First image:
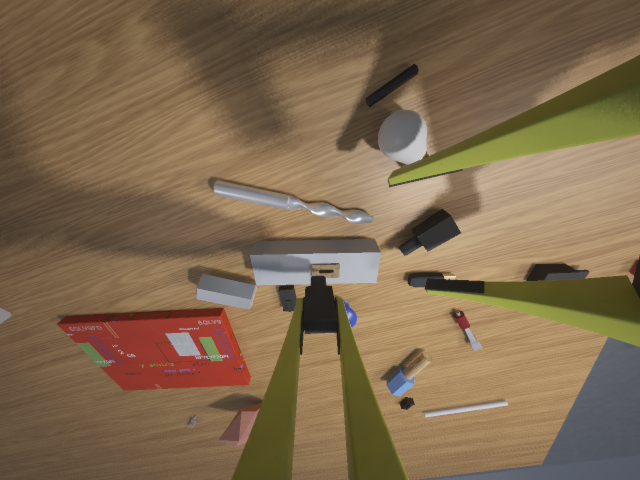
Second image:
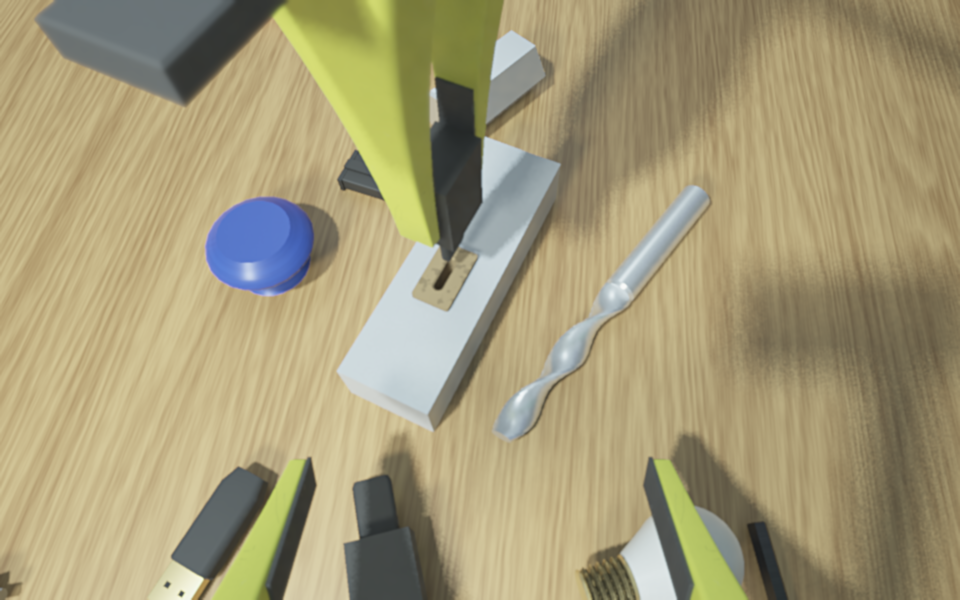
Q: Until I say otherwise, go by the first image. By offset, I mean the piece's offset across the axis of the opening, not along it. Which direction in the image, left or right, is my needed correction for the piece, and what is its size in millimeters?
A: Right, 6.6 mm

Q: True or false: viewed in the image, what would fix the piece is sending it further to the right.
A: True
